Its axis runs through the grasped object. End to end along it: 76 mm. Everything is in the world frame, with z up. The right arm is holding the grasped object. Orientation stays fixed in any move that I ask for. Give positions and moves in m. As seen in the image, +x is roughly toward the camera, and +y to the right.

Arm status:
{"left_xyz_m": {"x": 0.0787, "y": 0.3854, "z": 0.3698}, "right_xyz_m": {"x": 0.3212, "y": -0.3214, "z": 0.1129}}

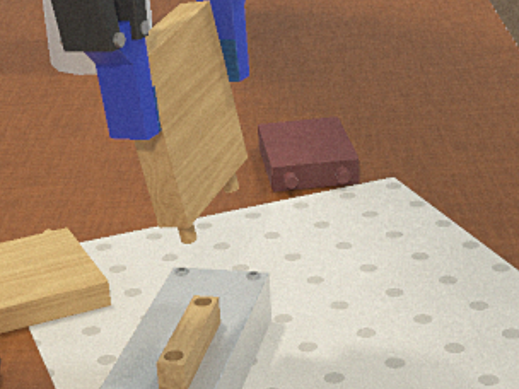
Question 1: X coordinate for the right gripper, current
0.3212
